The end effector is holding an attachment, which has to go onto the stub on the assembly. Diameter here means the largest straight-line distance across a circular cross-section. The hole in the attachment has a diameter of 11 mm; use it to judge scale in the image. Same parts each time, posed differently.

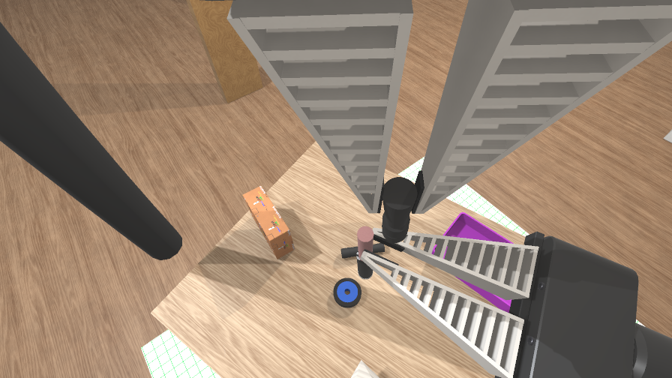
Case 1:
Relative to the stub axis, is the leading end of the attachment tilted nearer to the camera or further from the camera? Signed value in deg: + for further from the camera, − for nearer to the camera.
6
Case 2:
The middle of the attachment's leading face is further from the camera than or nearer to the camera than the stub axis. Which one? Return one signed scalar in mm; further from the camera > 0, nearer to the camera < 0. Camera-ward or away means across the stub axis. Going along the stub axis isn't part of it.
4.0
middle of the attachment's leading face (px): (394, 230)

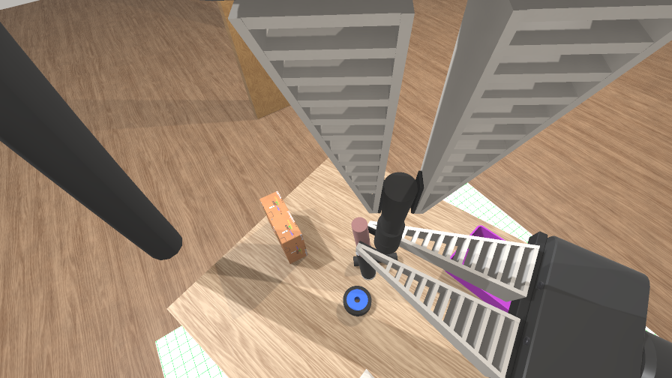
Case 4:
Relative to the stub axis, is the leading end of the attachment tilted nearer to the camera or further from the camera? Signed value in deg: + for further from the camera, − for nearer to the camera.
1
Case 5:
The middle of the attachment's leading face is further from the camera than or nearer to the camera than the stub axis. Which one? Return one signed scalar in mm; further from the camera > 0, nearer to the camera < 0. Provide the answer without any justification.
-14.2
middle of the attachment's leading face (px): (386, 242)

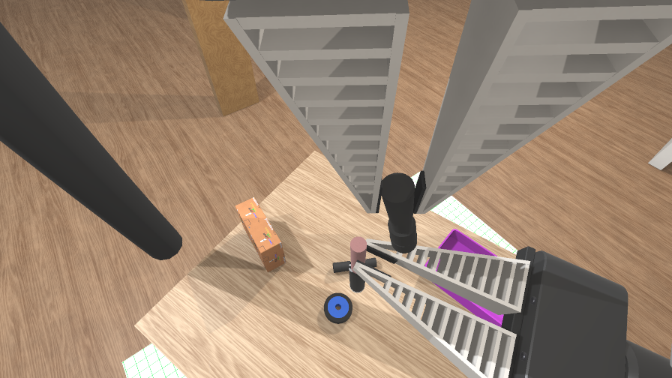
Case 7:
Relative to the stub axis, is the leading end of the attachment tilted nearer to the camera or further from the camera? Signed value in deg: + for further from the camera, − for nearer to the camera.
3
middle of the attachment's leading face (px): (403, 241)

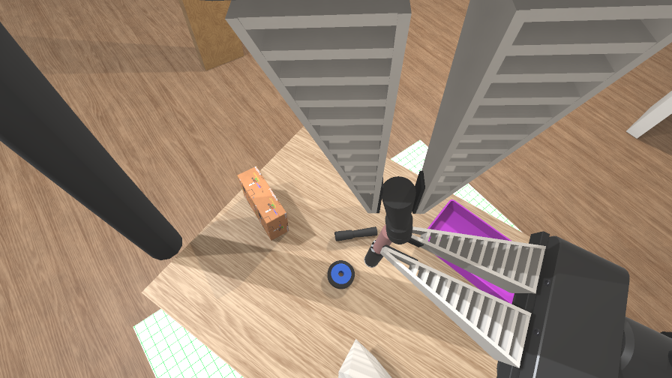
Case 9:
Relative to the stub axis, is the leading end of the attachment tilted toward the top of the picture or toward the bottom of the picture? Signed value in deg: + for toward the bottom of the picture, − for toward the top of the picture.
0
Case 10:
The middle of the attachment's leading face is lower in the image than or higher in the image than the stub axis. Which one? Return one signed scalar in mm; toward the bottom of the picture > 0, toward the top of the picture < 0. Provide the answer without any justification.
3.2
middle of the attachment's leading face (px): (399, 232)

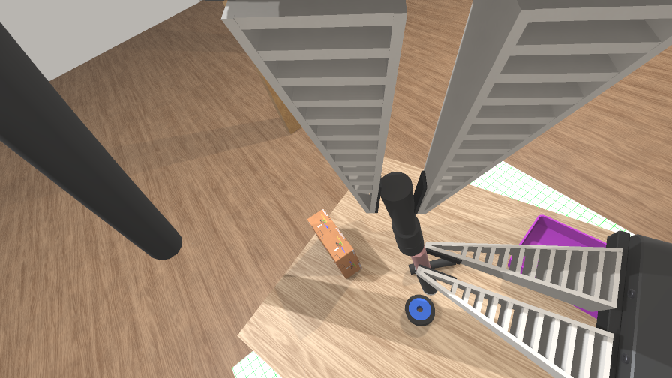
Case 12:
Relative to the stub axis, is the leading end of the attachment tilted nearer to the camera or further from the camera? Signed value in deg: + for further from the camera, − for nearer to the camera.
-2
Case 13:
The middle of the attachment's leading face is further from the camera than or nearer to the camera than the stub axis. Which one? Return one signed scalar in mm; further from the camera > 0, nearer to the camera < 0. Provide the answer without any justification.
0.5
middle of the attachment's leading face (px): (410, 243)

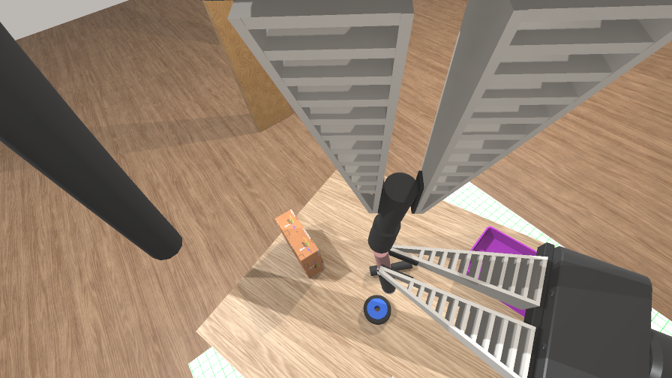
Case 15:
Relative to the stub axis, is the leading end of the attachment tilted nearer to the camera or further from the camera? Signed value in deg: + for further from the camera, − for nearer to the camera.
3
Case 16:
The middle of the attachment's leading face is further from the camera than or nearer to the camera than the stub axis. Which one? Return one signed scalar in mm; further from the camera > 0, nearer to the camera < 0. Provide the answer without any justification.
-5.1
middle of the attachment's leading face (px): (380, 241)

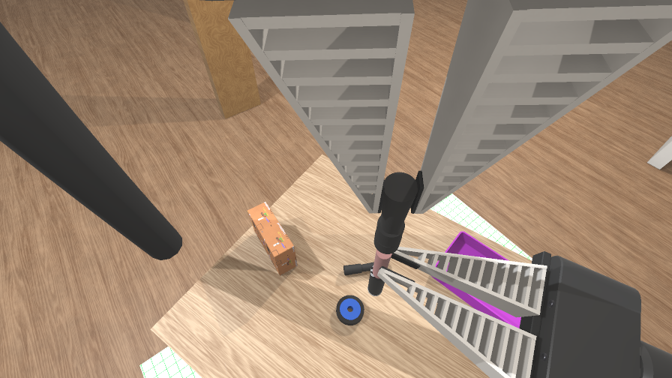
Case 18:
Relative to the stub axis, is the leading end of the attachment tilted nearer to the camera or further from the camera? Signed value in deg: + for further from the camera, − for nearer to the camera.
0
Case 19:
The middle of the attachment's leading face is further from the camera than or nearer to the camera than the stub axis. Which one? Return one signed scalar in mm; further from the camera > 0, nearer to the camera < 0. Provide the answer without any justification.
0.0
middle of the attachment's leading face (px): (386, 242)

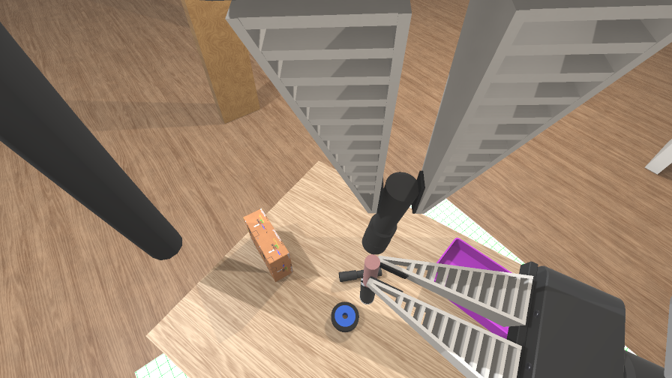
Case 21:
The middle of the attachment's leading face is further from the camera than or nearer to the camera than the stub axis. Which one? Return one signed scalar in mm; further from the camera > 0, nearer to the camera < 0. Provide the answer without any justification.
4.5
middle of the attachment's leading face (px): (374, 242)
